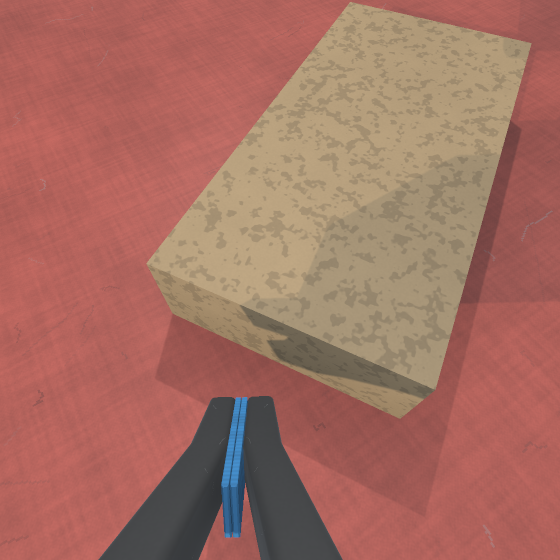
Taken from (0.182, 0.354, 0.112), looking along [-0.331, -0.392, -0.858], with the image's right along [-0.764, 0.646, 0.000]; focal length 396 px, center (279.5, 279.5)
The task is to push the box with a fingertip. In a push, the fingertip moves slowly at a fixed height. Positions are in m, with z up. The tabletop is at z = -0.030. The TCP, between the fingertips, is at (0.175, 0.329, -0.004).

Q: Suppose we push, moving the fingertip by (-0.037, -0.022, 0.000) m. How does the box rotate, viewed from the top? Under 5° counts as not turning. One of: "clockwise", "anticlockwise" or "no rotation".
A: no rotation

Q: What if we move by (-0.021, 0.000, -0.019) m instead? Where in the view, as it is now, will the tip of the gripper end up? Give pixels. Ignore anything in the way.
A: (295, 388)

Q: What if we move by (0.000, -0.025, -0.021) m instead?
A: (204, 374)

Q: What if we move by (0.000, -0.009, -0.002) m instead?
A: (224, 394)

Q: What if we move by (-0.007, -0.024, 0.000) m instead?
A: (215, 341)
